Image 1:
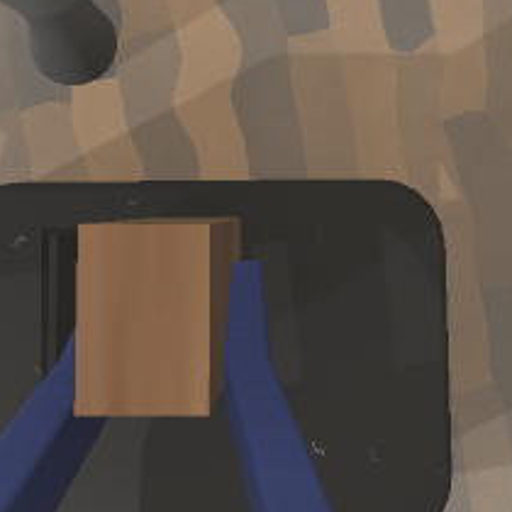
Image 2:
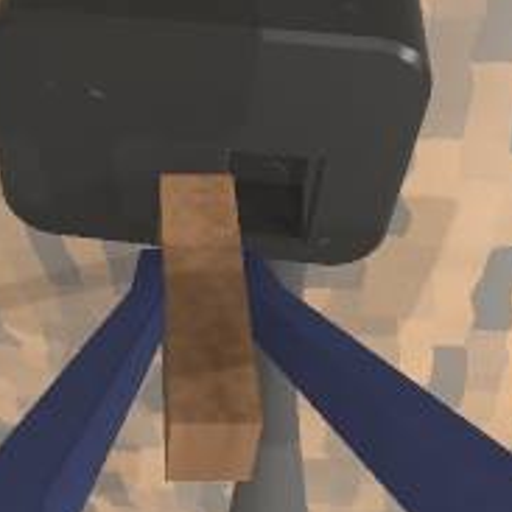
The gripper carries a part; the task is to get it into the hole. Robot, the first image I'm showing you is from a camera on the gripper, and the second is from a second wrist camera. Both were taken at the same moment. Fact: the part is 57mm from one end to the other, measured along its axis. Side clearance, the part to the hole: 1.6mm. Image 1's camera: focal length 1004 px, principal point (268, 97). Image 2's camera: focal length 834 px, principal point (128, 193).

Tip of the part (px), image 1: (196, 281)
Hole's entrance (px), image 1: (103, 306)
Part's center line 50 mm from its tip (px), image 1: (152, 312)
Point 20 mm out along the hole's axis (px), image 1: (97, 320)
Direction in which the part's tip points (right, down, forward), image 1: [0.03, 0.11, 0.99]
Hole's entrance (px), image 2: (267, 199)
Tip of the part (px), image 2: (193, 209)
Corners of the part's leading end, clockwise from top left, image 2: (160, 174), (232, 174), (224, 240), (157, 240)
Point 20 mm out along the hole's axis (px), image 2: (263, 272)
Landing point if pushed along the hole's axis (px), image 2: (194, 204)
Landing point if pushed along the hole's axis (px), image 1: (195, 280)
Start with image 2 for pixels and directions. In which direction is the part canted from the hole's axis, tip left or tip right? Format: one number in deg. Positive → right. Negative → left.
-9
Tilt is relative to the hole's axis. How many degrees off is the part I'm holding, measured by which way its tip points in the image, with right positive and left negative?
-9°
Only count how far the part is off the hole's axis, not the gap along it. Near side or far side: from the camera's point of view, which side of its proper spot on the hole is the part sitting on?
Far side
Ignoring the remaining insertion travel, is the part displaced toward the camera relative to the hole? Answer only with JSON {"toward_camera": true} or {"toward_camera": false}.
{"toward_camera": false}
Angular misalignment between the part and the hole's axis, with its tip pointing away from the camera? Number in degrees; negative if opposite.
0
